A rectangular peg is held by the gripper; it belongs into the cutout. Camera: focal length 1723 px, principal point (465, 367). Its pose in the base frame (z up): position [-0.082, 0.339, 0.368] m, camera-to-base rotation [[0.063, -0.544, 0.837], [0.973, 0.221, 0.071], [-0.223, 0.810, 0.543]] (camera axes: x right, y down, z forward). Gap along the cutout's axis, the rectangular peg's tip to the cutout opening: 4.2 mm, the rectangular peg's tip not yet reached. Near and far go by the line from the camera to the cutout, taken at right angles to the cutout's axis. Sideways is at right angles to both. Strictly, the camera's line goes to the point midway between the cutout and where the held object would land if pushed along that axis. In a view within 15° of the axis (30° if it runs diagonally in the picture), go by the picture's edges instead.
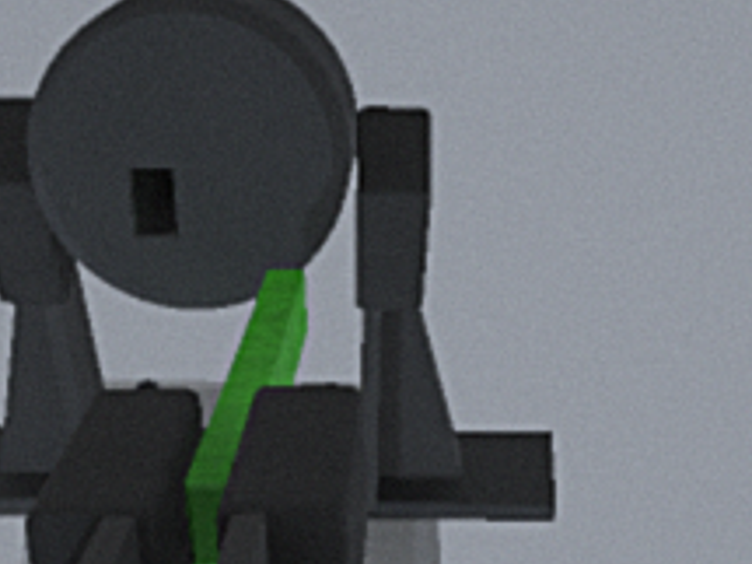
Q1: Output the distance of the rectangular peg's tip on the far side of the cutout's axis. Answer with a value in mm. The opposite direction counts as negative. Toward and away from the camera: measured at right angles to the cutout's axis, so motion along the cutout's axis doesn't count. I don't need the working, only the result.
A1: 3

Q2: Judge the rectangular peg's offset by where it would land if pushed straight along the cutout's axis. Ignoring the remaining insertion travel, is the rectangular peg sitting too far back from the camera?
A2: Yes.

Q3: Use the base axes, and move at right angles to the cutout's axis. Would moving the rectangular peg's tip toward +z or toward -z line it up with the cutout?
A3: -z

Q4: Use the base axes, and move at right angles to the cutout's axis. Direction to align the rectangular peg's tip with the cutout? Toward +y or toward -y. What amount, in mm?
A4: 19 mm -y

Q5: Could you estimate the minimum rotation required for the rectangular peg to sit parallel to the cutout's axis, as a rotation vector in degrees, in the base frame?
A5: [0, 1, 0]

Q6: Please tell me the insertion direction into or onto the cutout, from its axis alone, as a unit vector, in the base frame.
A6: [0.97, -0.01, 0.26]
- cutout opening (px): (154, 202)
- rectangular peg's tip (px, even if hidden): (288, 299)
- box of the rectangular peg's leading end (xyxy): [271, 272, 304, 326]
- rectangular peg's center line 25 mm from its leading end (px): (269, 358)
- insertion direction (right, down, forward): [-0.01, -0.32, 0.95]
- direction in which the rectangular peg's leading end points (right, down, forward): [-0.01, -0.31, 0.95]
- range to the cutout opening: 22.5 cm
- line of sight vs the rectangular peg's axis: 16°
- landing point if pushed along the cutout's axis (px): (291, 290)
